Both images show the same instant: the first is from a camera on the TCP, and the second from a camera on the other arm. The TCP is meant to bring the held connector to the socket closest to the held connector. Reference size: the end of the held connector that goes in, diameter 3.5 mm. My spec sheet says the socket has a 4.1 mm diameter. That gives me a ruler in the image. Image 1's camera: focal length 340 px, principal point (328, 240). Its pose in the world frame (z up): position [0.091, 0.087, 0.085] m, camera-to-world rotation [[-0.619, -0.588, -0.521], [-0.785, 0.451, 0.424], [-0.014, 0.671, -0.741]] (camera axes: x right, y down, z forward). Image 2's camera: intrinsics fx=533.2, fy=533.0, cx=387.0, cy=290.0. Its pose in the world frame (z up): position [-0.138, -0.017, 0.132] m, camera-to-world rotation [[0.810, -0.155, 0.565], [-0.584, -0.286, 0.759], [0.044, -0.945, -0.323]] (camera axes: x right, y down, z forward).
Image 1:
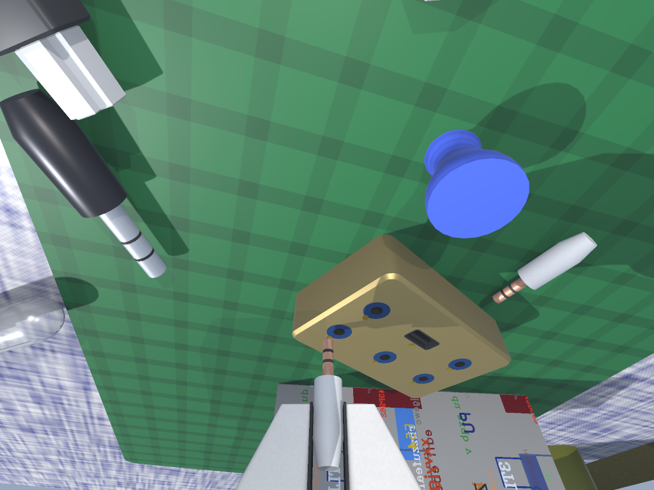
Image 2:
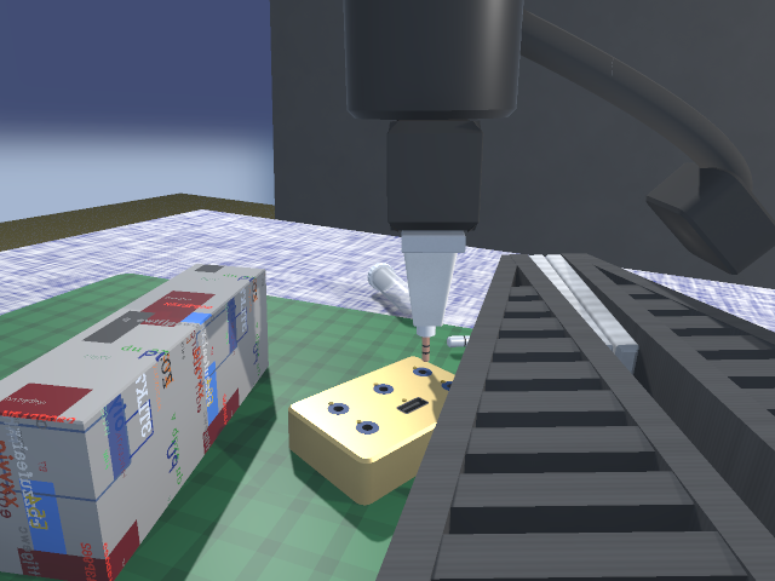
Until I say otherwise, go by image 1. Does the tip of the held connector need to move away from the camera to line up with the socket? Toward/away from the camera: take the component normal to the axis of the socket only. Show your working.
Image 1: tip at (328, 339), socket at (339, 331)
Image 2: tip at (425, 360), socket at (422, 371)
Let g be the gap along the axis, d the offset away from image 1's camera, and s the offset to the right in image 1
s ≈ -3.8 mm
In image 1 it looks 2.5 mm out along the axis: 0.84 g + 0.54 d + 0.01 s = 2.5
In image 2 it looks 1.0 mm across the axis (right is positive): -1.0 d + 0.06 s = 1.0
Solving: g = 3.8 mm, d = -1.2 mm
Answer: Yes
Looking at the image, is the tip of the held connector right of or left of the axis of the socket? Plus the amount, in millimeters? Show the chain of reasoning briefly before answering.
Tip at (328, 339), socket at (339, 331)
Gap along the axis ≈ 3.9 mm
Pushed straight in, it lands at (328, 329)
Its miss has a component of 11.0 px left
Scale that way ≈ 2.87 px/mm
Offset = 11.0 / 2.87 = 3.8 mm
Answer: 3.8 mm left
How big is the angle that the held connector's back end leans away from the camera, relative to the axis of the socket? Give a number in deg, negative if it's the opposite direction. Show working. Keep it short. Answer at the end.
Tip at (328, 339)
30 mm back along its center line: (328, 438)
If it were straight, that would be at (326, 436)
The difference has a component of 2.0 px away from the camera
At about 1.28 px/mm, that's 2.0 / 1.28 = 1.6 mm
Its back end leans asin(1.6 / 30) = 3° that way, so its tip points towards the camera
Answer: 3
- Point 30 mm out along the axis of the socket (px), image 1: (340, 423)
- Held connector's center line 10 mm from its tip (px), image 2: (425, 341)
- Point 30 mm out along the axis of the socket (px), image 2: (426, 311)
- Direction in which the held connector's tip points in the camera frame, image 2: [0.01, 0.94, 0.33]
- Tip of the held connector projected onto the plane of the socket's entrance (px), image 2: (425, 368)
